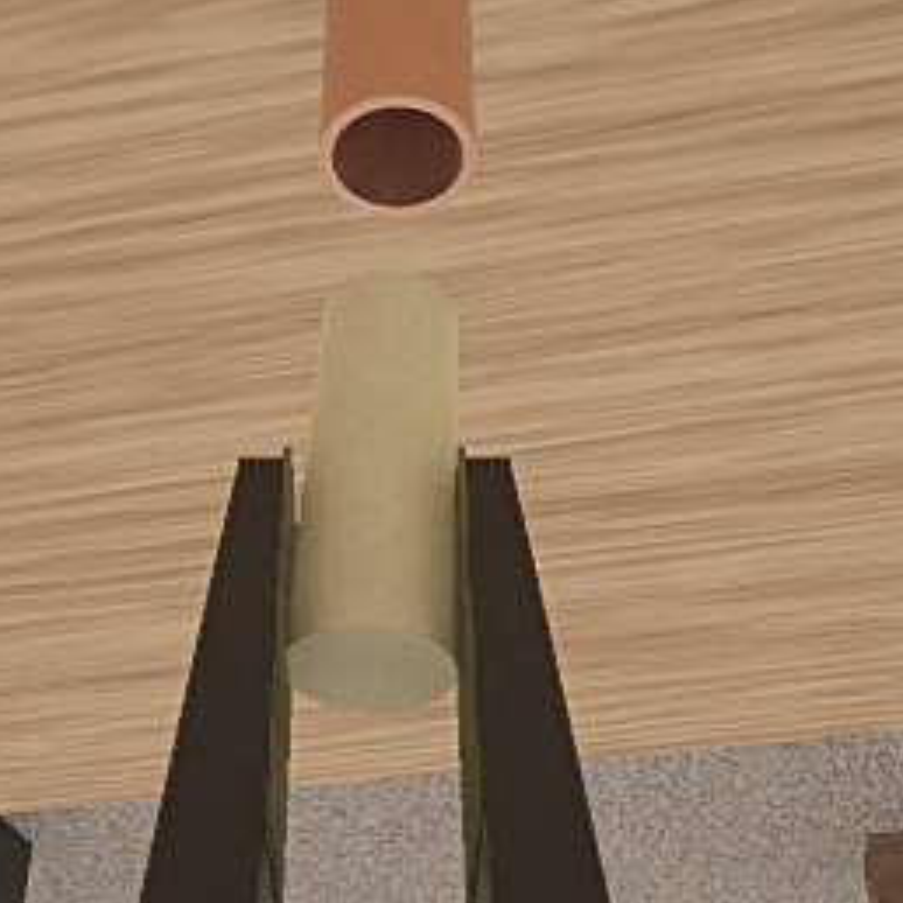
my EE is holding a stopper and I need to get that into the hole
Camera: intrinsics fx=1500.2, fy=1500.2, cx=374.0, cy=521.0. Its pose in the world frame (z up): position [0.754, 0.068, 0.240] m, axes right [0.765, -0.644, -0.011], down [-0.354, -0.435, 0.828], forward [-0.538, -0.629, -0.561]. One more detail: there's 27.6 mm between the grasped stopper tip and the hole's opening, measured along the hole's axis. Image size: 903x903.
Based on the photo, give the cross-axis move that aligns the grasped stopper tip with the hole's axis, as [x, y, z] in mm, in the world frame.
[-0.7, -2.1, 0.0]
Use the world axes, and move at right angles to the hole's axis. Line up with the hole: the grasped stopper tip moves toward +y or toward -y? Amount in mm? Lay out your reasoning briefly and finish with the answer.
Move to the right ≈ 0.8 mm, along [0.77, -0.64, 0.00]
Move away from the viewer ≈ 2.1 mm, along [-0.64, -0.77, 0.00]
y: 0.8 × -0.64 + 2.1 × -0.77 = -2.1 mm
Answer: 2.1 mm -y
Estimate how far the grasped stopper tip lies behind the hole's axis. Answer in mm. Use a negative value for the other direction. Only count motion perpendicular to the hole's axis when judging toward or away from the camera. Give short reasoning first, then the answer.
Tip at (389, 317), hole at (397, 158)
Gap along the axis ≈ 27.6 mm
Pushed straight in, it lands at (391, 145)
Its miss has a component of 13.1 px toward the viewer
Scale that way ≈ 6.3 px/mm
Offset = 13.1 / 6.3 = 2.1 mm
Answer: -2.1
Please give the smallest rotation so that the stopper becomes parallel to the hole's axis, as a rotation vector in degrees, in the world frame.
[2, 1, 0]
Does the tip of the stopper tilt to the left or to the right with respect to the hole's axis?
right
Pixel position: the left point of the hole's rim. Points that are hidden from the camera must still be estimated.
(331, 158)
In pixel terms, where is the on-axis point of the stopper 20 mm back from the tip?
(381, 460)
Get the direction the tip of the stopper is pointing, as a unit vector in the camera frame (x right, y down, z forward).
[0.05, -0.82, 0.58]
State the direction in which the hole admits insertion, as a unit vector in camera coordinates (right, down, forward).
[0.01, -0.83, 0.56]
